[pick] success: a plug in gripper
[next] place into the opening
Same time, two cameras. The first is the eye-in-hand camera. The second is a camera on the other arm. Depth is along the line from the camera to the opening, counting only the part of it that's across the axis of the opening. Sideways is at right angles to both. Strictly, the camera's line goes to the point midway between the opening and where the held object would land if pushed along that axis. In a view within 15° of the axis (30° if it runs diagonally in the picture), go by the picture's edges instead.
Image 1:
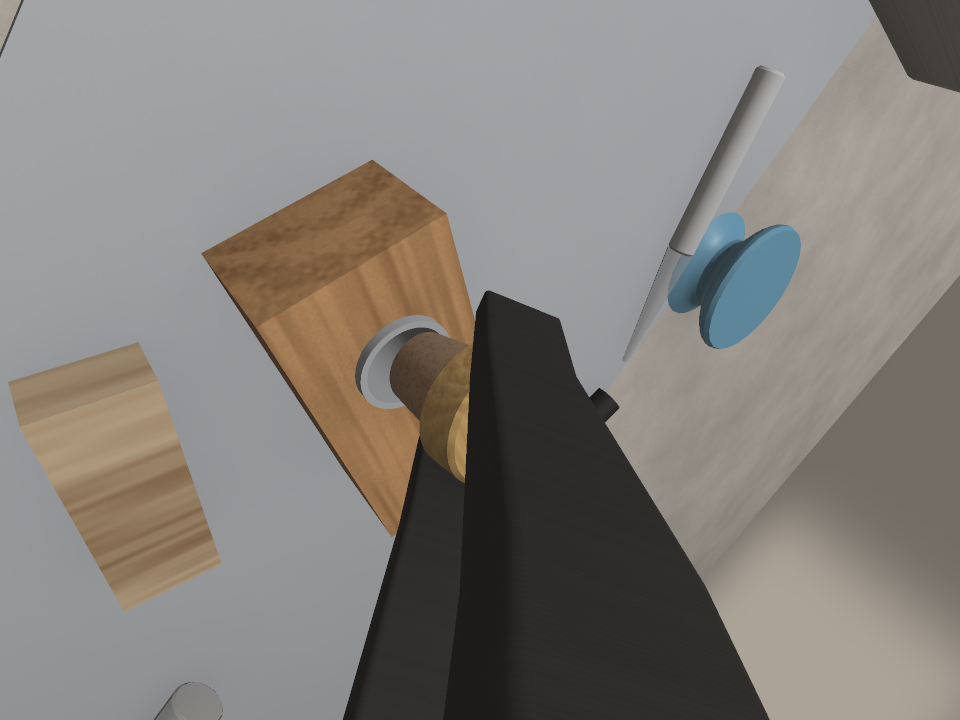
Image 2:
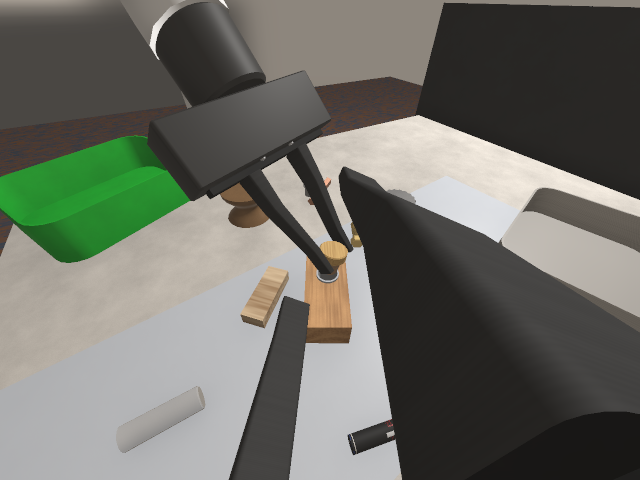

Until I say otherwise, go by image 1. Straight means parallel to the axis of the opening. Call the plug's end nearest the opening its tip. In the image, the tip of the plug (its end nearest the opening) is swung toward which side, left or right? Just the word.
left

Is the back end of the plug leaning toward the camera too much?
Yes

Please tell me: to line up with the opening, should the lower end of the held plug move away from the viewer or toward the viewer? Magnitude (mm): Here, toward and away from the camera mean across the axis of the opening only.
1.3 mm away
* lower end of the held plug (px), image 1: (420, 366)
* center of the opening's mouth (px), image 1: (407, 366)
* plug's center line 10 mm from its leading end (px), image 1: (448, 385)
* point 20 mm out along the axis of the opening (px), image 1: (456, 417)
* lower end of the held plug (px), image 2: (329, 269)
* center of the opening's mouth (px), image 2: (327, 272)
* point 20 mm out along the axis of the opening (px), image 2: (328, 260)
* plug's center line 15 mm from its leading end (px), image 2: (331, 258)
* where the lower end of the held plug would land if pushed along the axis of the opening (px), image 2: (329, 271)
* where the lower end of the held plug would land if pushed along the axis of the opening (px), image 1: (411, 357)

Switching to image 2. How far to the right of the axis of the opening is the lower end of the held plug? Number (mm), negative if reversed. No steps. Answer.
1.5

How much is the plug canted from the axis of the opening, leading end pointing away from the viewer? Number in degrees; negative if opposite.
-7

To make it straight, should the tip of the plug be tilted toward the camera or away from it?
The tip should be tilted 7° away from the camera.
